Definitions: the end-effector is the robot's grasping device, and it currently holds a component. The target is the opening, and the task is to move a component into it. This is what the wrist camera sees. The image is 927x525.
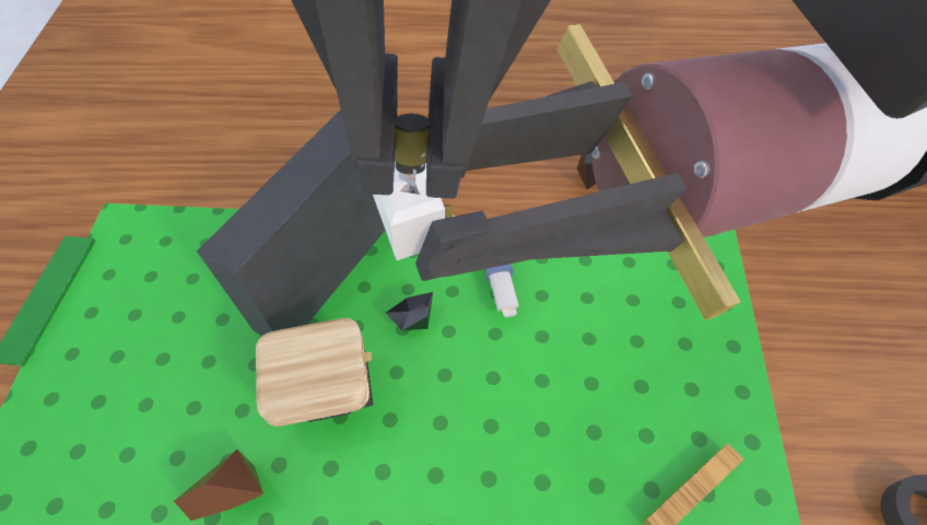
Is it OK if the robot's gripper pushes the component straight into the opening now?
No. Tilt the component's back end 3 degrees left and 6 degrees away from the camera, pivoting on its leading end. Turn it 19 degrees counterclockwise, as seen from its back end. Then guide it straight in.
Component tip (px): (409, 178)
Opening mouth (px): (410, 187)
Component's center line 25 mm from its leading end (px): (412, 126)
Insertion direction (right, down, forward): [-0.04, 0.39, 0.92]
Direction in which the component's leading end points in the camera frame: [-0.10, 0.29, 0.95]
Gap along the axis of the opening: 3.9 mm
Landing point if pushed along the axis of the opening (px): (410, 186)
